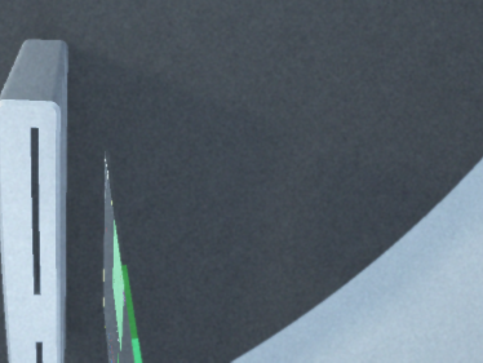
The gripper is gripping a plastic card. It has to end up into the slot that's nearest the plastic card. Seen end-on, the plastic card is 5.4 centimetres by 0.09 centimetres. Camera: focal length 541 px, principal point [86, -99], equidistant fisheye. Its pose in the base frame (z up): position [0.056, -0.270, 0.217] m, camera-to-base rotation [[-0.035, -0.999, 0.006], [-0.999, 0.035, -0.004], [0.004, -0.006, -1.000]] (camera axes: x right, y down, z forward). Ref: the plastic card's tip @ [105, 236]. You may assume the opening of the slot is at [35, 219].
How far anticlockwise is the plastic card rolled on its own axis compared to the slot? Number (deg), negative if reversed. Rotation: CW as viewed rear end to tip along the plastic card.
2
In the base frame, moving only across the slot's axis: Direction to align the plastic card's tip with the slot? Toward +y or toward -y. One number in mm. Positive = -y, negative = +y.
-18.0
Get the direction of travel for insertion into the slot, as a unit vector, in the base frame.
[0.00, 0.00, -1.00]
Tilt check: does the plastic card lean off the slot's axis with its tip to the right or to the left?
left
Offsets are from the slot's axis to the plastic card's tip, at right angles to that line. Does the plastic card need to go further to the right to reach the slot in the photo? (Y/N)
N
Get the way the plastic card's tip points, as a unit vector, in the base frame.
[0.06, 0.03, -1.00]
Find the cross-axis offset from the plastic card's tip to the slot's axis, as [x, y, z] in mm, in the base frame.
[3.7, 18.0, 0.0]
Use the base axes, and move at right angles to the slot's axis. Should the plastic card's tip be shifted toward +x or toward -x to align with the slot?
+x
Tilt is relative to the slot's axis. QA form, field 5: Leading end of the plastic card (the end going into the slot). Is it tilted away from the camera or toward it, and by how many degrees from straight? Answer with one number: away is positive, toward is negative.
-4°
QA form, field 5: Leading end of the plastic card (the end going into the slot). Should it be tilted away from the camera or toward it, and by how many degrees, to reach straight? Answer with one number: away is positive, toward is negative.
4°
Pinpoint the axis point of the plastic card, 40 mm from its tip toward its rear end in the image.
[119, 351]
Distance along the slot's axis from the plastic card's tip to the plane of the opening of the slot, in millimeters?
3.4 mm
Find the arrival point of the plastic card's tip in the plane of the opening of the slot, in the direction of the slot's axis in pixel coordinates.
[105, 229]
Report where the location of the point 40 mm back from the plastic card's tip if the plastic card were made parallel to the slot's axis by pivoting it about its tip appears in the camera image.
[113, 343]
